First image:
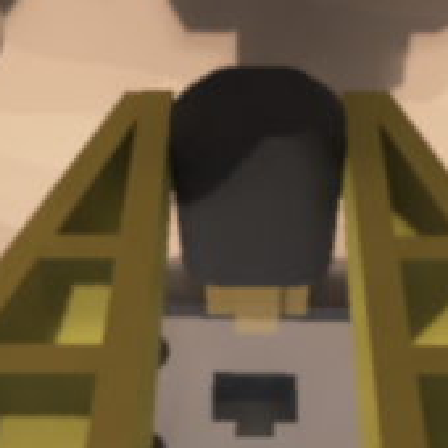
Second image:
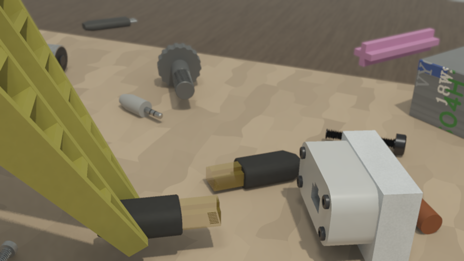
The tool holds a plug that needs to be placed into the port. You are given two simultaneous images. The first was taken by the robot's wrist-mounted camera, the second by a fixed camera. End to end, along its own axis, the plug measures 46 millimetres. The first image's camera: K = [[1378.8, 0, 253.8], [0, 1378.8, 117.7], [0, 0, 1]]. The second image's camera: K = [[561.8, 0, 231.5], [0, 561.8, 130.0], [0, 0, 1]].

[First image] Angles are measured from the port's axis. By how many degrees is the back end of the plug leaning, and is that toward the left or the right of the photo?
4°, toward the left.
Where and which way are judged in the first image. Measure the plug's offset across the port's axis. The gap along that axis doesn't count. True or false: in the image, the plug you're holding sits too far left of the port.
True
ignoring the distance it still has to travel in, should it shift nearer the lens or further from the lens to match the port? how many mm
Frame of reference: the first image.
nearer the lens, 1.7 mm
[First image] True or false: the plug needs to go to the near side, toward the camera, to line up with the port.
True
